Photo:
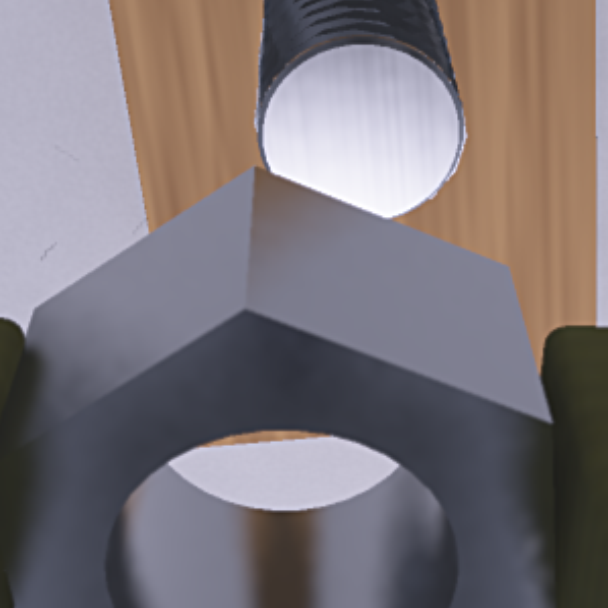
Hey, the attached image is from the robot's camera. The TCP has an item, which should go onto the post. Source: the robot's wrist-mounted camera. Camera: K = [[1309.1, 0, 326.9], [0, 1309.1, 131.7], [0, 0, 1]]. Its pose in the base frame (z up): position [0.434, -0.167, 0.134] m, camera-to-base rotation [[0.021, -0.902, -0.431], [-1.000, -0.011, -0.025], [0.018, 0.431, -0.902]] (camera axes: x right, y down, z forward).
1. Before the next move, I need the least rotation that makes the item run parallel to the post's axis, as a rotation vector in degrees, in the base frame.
[0, 0, 0]
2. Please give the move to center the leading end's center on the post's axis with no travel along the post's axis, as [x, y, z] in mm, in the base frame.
[3.4, -5.3, 0.0]
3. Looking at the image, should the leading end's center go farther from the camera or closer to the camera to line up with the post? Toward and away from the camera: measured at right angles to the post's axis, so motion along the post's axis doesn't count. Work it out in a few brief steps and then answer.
Leading end at [285, 395], post at [361, 135]
Gap along the axis ≈ 26.8 mm
Pushed straight on, it lands at [289, 176]
Its miss has a component of 37.7 px farther from the camera
Scale that way ≈ 12.03 px/mm
Offset = 37.7 / 12.03 = 3.1 mm
=> closer
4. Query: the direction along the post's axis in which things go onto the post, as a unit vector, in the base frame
[0.00, 0.00, -1.00]
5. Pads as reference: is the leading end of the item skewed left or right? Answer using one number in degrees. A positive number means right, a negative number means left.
0
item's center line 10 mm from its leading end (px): [283, 519]
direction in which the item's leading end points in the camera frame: [-0.02, -0.43, 0.90]
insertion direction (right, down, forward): [-0.02, -0.43, 0.90]
